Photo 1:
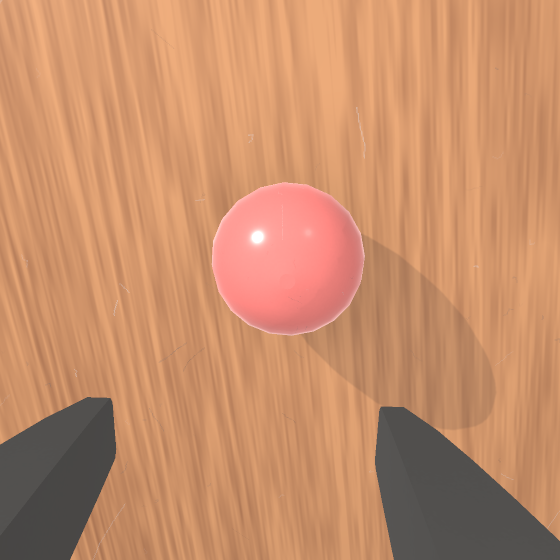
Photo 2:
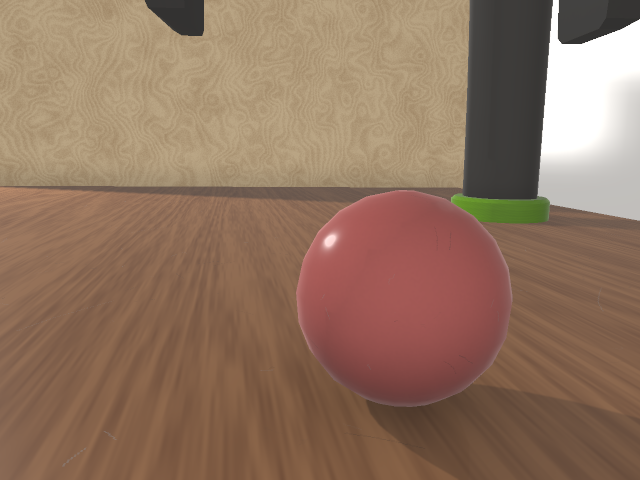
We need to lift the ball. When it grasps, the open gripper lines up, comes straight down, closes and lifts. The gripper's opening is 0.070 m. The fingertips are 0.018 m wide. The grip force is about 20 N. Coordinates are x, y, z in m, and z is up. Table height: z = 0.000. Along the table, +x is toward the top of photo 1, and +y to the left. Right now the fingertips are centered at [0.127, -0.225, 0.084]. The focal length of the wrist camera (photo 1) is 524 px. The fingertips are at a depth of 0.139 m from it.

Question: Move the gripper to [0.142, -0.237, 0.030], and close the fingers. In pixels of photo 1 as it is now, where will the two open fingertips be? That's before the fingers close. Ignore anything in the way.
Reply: [192, 304] and [388, 310]

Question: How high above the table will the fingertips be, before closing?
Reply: 0.030 m

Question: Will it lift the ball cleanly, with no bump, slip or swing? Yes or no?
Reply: Yes

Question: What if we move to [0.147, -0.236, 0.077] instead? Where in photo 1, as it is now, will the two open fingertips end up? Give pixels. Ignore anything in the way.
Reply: [157, 345] and [418, 353]

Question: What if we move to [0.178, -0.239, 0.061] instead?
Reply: [172, 218] and [423, 225]
